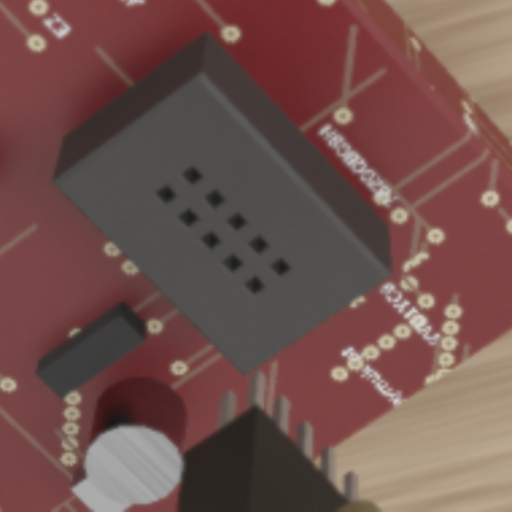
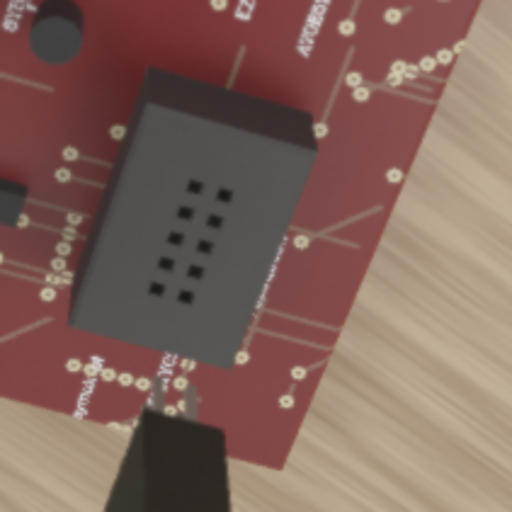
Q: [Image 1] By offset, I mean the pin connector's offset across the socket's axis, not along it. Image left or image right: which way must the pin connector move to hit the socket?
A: Image left
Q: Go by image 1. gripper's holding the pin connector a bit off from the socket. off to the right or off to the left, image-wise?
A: to the right
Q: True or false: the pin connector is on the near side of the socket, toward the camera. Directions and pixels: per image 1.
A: False
